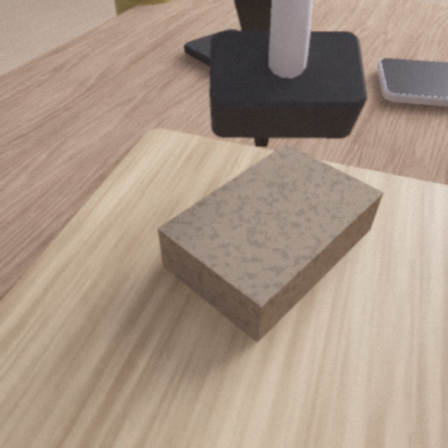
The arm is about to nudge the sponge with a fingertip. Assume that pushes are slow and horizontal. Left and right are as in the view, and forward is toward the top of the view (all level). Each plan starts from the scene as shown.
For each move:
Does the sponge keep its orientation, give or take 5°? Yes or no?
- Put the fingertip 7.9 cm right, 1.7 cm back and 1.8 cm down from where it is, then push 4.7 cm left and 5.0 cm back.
No
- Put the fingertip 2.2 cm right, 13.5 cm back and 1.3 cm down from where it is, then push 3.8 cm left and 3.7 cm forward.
No
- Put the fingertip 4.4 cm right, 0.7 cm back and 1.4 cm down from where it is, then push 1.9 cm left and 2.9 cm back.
Yes
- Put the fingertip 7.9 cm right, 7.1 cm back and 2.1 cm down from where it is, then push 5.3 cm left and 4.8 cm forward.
No
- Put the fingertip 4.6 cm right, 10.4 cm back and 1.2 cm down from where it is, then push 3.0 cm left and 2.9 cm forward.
Yes
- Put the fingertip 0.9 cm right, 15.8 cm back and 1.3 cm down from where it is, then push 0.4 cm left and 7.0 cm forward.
No
